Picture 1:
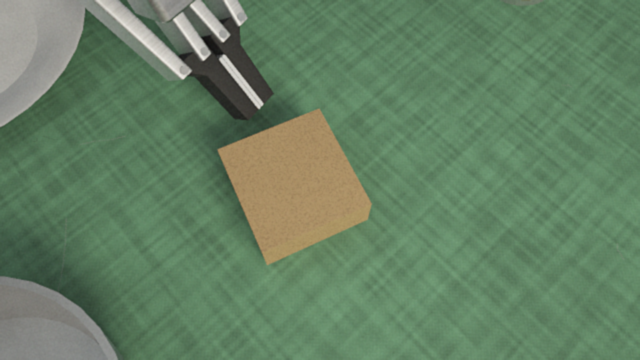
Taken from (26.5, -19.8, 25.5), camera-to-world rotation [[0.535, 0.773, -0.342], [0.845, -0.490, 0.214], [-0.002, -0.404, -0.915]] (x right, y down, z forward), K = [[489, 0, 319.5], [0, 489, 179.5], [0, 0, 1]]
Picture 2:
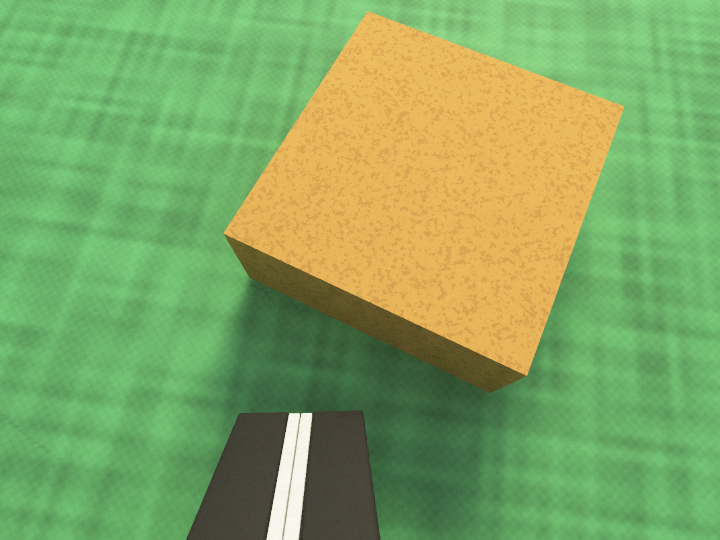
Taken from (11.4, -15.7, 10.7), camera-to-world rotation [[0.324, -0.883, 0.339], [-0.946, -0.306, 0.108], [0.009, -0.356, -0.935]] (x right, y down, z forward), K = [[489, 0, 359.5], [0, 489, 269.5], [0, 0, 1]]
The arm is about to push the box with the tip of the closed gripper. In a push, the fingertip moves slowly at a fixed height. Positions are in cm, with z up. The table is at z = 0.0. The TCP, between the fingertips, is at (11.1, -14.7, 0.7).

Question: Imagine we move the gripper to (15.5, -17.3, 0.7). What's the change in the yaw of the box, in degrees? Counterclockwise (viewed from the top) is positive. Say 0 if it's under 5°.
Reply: 33

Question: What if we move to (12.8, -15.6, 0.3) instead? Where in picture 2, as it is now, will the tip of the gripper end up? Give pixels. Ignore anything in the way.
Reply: (375, 385)

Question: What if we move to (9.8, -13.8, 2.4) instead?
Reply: (208, 514)
